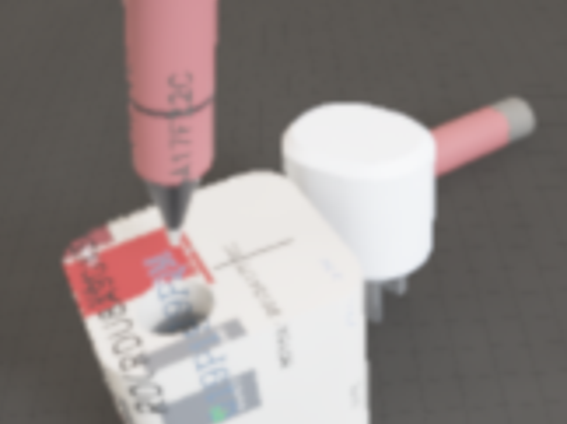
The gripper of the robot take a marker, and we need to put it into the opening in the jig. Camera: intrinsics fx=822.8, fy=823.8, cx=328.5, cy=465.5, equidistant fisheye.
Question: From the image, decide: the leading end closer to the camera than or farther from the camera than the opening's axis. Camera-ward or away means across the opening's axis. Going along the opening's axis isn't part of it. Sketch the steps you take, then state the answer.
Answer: Leading end at x=174, y=243, opening at x=175, y=307
Gap along the axis ≈ 5.8 mm
Pushed straight in, it lands at x=180, y=265
Its miss has a component of 39.0 px farther from the camera
Scale that way ≈ 3.24 px/mm
Offset = 39.0 / 3.24 = 12.0 mm
So: Farther
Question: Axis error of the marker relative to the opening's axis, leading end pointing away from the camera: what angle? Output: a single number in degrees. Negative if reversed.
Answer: 9
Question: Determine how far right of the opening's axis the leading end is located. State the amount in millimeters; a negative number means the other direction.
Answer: 2.9
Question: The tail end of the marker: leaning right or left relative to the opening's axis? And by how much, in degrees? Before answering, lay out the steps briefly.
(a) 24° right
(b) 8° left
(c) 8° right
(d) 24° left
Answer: Leading end at x=174, y=243
50 mm back along its center line: x=170, y=22
If it were straight, that would be at x=121, y=11
The difference has a component of 43.9 px right
At about 6.34 px/mm, that's 43.9 / 6.34 = 6.9 mm
Its tail end leans asin(6.9 / 50) = 8° that way, so its leading end points left
So: c
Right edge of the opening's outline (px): x=214, y=296
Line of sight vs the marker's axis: 45°
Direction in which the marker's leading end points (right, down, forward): [-0.12, 0.49, 0.86]
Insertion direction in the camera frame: [0.06, 0.58, 0.81]
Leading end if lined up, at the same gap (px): x=169, y=284
